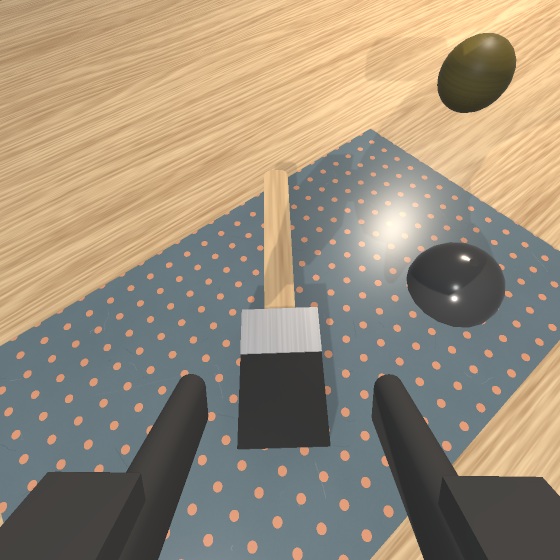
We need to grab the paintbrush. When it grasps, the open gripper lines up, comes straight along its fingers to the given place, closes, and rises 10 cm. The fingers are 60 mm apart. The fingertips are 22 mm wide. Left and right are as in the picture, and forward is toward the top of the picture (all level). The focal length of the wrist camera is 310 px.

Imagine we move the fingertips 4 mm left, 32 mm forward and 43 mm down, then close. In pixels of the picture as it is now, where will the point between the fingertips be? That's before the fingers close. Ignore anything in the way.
(281, 347)

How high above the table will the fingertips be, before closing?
13 mm

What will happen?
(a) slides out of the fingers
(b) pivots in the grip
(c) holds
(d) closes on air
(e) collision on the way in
c
